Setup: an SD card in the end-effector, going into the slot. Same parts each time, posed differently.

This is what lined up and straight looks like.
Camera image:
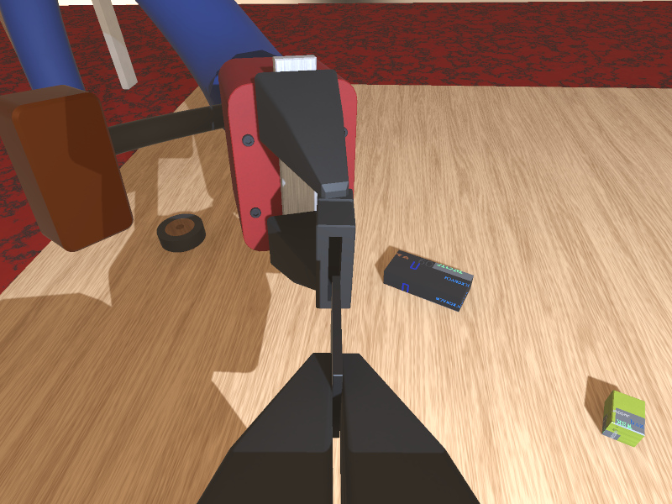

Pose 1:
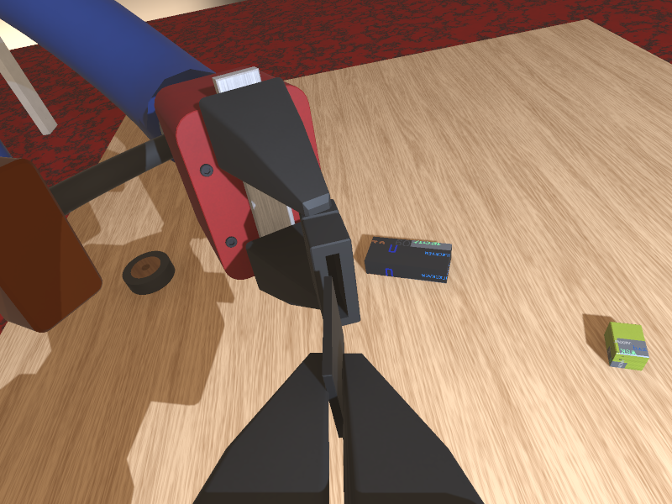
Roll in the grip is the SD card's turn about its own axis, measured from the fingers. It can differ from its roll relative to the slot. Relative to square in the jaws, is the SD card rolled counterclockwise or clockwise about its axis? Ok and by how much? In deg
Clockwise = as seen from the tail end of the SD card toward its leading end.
counterclockwise, 10 deg
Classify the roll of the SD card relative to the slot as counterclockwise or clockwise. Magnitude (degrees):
counterclockwise, 2 deg
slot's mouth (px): (337, 288)

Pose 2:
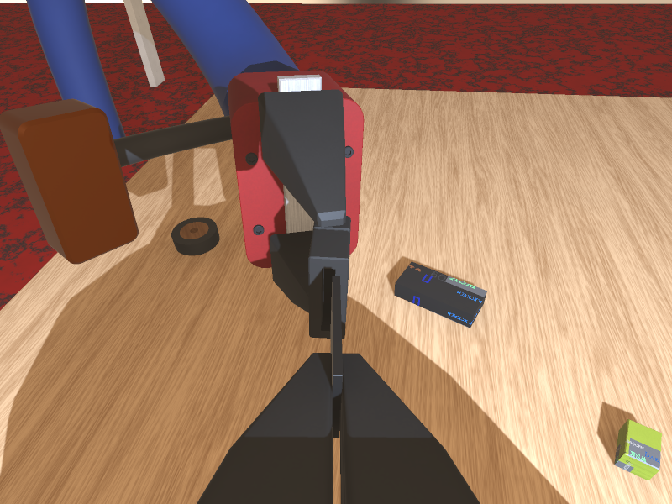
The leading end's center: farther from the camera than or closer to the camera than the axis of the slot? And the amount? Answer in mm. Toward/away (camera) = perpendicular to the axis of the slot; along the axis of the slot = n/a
closer, 5 mm
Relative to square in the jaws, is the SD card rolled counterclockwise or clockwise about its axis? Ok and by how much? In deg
0 deg
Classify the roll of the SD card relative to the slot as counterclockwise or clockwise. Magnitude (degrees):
0 deg
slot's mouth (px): (327, 301)

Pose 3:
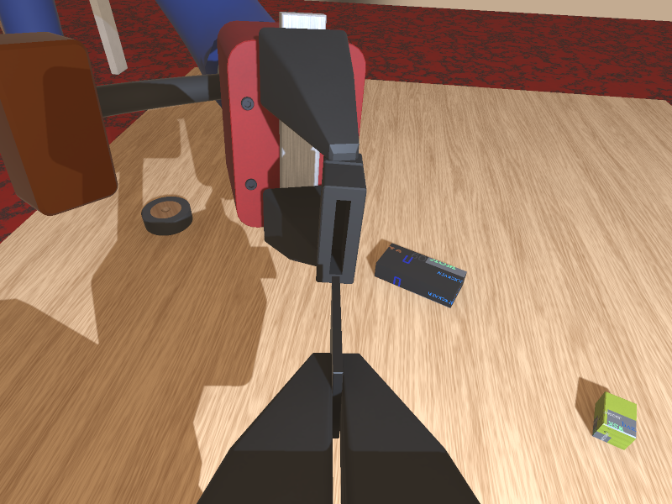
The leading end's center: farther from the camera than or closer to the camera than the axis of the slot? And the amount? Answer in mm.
farther, 15 mm
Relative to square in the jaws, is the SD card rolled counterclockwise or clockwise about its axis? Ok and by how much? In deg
0 deg
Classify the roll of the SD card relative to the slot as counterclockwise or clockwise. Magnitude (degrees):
counterclockwise, 3 deg
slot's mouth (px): (339, 239)

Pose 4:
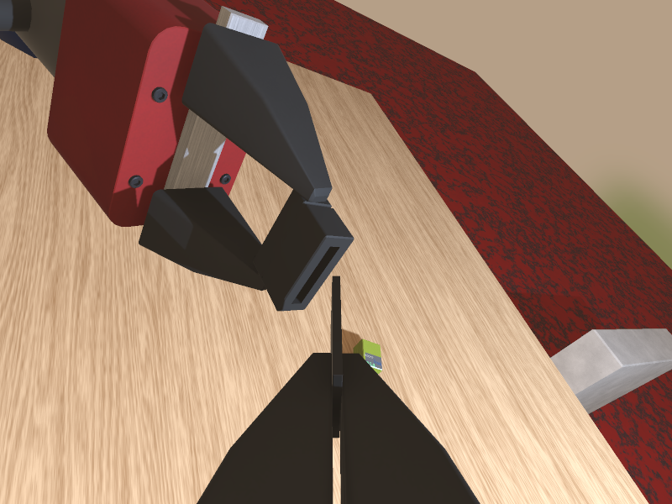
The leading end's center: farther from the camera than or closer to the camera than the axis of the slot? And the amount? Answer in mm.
closer, 5 mm
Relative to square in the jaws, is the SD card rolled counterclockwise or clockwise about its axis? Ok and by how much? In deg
0 deg
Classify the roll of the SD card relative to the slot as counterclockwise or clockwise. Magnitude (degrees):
counterclockwise, 28 deg
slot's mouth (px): (314, 276)
